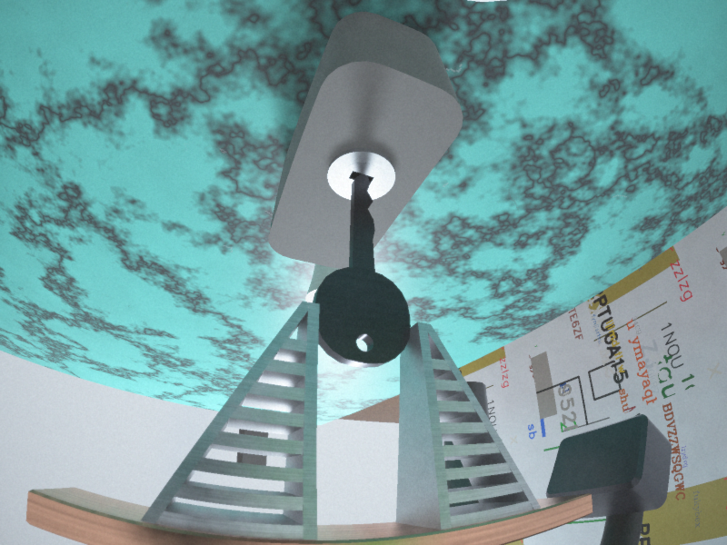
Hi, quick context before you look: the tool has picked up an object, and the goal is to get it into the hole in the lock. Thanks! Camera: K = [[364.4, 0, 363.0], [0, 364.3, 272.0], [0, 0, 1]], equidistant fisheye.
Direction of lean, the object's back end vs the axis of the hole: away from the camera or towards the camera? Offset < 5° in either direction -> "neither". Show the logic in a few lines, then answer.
Tip at [362, 177]
50 mm back along its center line: [362, 336]
If it were straight, that would be at [362, 332]
The difference has a component of 3.9 px away from the camera
At about 1.71 px/mm, that's 3.9 / 1.71 = 2.3 mm
Its back end leans asin(2.3 / 50) = 3° that way, so its tip points towards the camera
Answer: neither

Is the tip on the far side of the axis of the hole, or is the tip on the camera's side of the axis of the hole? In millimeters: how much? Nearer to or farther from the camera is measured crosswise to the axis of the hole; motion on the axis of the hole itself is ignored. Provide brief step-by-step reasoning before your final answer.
Tip at [362, 177], hole at [361, 177]
Gap along the axis ≈ 0.2 mm
Pushed straight in, it lands at [362, 176]
Its miss has a component of 0.9 px towards the camera
Scale that way ≈ 2.41 px/mm
Offset = 0.9 / 2.41 = 0.4 mm
Answer: Camera's side, 0.4 mm
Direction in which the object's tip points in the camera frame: [0.00, -0.87, 0.50]
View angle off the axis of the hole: 43°
